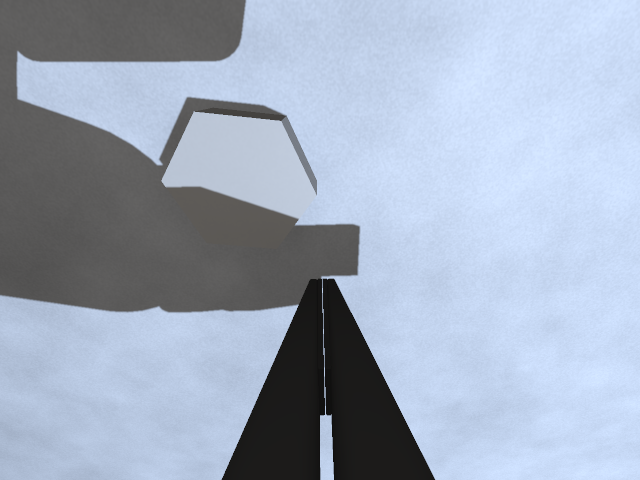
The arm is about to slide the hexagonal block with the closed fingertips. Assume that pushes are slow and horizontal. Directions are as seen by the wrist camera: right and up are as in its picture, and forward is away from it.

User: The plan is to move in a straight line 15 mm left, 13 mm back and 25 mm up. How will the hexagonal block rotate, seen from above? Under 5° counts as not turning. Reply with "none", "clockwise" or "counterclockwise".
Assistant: none

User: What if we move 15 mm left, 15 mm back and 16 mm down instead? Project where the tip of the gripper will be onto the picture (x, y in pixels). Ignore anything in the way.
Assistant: (269, 368)

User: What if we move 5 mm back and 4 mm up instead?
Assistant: (322, 288)
